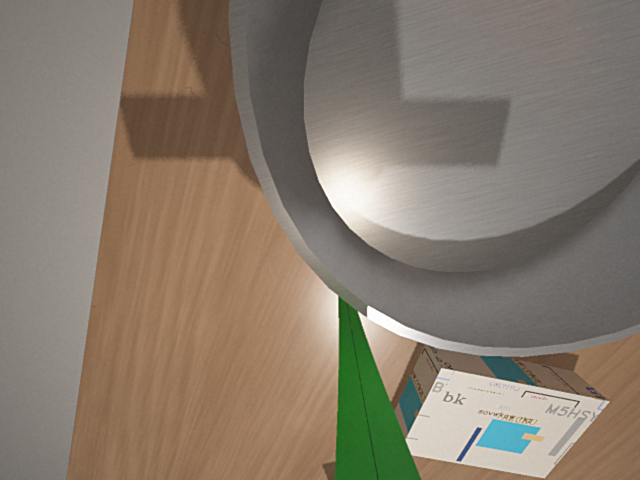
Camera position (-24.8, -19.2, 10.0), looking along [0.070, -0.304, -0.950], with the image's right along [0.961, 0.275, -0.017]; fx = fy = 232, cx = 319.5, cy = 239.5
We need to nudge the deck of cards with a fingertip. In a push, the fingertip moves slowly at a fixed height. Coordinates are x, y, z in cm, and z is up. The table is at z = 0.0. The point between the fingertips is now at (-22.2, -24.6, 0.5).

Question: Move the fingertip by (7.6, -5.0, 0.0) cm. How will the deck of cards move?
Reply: It slides, and turns counterclockwise by about 15° (seen from above).

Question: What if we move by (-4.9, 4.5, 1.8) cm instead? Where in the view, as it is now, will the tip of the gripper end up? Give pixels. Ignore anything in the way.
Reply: (247, 172)

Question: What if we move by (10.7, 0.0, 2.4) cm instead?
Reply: (603, 396)
